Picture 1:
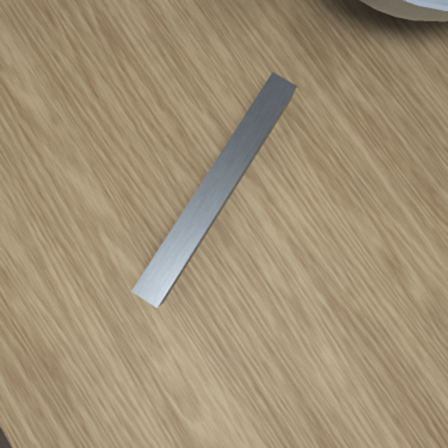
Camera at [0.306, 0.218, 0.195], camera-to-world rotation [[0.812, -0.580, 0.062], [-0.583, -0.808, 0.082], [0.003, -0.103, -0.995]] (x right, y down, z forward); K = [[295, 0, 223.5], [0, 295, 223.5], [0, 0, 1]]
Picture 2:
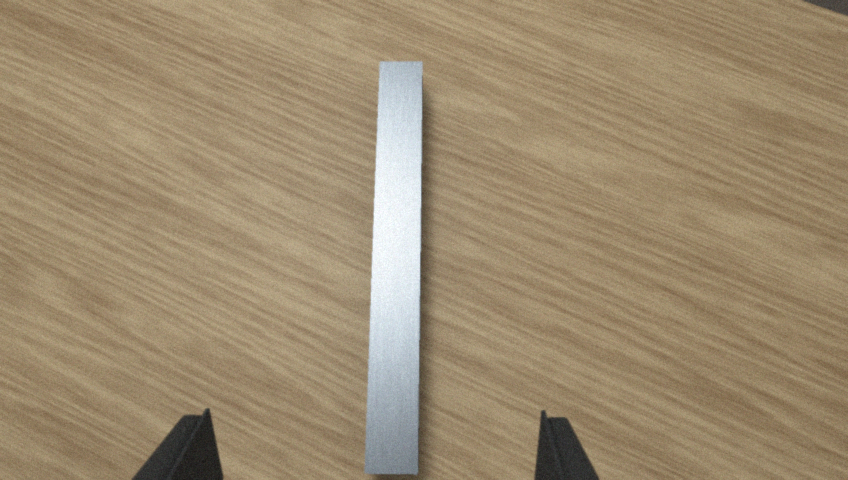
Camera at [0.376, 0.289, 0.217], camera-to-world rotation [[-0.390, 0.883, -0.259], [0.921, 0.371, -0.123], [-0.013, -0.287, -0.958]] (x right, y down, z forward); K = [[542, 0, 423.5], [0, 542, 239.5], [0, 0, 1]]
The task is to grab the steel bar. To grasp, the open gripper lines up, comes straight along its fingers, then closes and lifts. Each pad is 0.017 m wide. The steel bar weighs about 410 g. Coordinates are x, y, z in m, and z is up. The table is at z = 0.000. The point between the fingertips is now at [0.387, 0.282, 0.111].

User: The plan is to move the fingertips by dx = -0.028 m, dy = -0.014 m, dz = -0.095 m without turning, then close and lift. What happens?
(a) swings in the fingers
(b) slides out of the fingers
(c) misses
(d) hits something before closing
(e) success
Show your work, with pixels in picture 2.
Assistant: Open fingertips: [317, 335] and [477, 336]
Their height above the table: 0.016 m
Way in: clear.
The fingers overlap it by 0.010 m from their tips.
Width at the pads: 0.017 m
Once gripped, the pads press on it head-on.
Weight: about 410 g
Center of mass: [398, 250]
The pads can hold that.
Answer: e
